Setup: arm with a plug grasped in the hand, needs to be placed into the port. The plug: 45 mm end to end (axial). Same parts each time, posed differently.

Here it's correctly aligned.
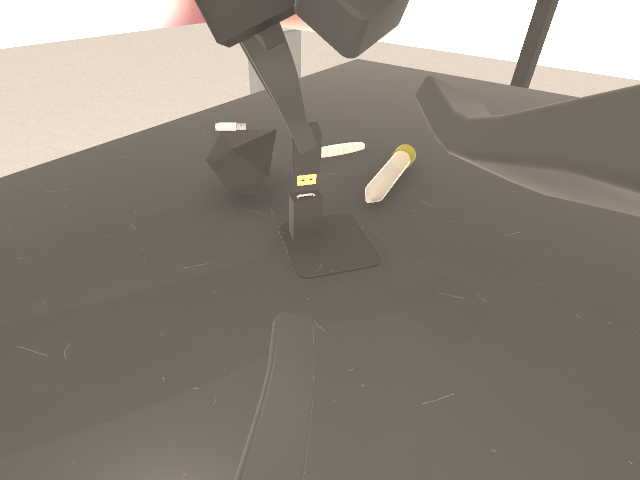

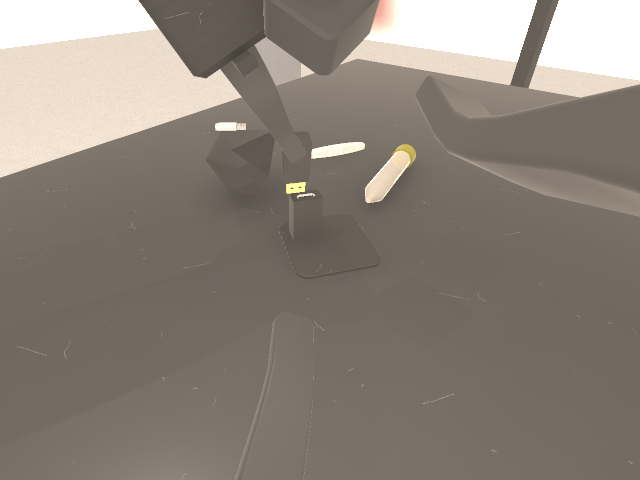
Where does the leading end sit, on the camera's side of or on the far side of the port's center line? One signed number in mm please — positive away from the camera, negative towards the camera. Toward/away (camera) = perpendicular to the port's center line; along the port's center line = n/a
-0.9
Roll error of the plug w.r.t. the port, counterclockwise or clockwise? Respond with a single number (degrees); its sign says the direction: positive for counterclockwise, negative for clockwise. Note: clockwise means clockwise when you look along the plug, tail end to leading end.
3
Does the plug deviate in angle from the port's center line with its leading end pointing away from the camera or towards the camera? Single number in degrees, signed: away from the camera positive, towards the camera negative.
0

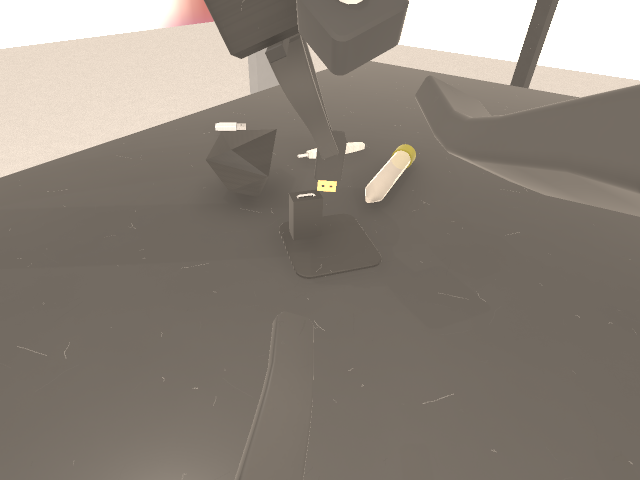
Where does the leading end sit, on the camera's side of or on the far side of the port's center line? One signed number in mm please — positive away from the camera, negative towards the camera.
5.6
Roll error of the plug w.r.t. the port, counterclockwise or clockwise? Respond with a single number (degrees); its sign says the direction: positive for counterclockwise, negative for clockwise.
-11
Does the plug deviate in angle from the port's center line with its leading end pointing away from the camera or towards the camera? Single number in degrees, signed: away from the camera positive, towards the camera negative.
-9

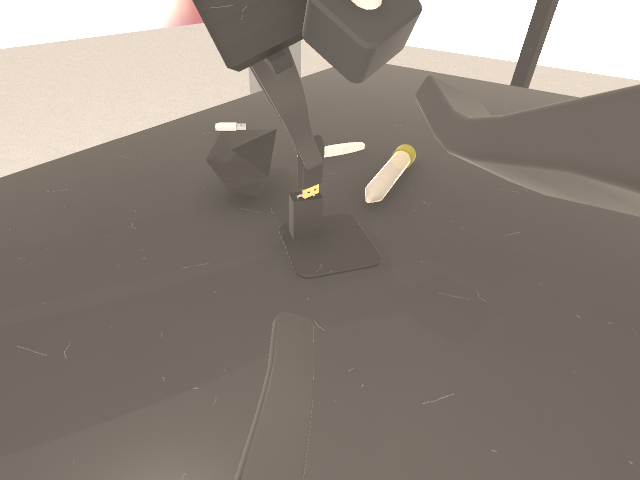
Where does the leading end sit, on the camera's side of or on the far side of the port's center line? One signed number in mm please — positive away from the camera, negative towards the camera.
0.9
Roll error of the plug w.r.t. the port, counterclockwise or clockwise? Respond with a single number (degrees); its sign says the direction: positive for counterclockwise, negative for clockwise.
24
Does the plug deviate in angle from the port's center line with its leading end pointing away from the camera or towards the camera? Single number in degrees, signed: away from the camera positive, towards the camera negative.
2

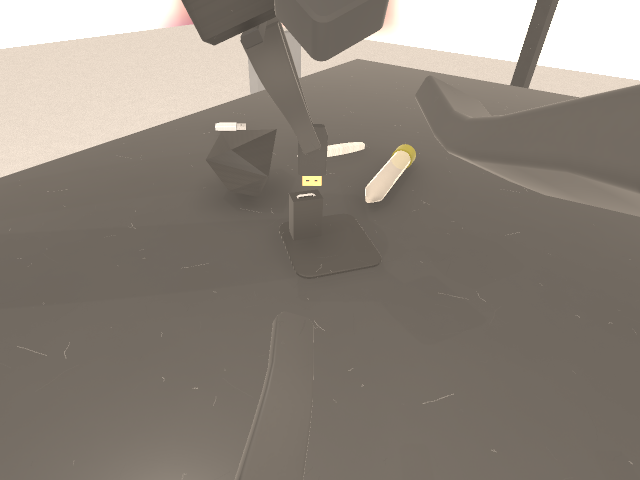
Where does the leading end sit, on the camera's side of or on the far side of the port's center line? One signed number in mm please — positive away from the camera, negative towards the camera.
1.3
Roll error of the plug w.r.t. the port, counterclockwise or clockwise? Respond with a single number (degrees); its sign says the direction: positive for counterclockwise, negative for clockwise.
-15
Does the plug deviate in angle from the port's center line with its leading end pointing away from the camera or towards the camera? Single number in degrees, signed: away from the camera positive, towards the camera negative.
0

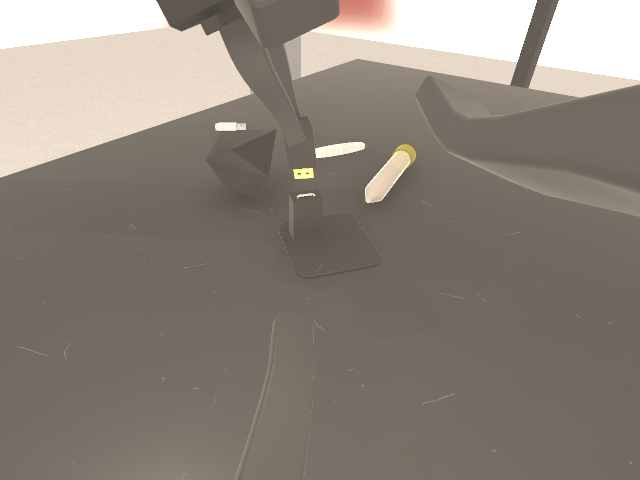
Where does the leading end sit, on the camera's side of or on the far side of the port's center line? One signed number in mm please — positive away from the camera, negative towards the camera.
5.2
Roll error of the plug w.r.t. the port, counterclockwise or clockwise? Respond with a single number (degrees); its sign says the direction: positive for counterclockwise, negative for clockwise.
-19
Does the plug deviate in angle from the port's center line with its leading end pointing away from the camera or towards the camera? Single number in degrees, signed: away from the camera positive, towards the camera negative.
2

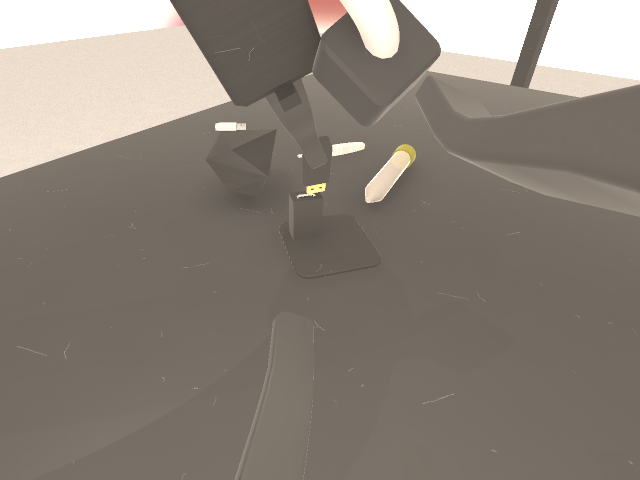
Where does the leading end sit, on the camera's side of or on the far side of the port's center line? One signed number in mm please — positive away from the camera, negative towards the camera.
1.5
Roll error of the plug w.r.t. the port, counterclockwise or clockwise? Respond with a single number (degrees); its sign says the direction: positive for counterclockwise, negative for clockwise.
2
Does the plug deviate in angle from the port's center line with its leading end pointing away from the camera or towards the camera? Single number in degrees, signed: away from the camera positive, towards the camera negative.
11

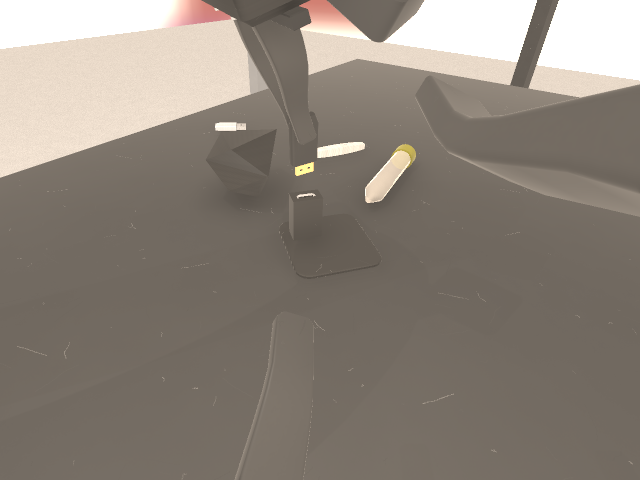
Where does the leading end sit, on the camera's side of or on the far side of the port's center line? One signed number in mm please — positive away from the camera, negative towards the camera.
5.3
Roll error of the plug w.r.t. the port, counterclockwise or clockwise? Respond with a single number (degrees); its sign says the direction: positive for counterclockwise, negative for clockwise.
12
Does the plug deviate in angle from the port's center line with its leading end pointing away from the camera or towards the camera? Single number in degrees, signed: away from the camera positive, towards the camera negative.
8
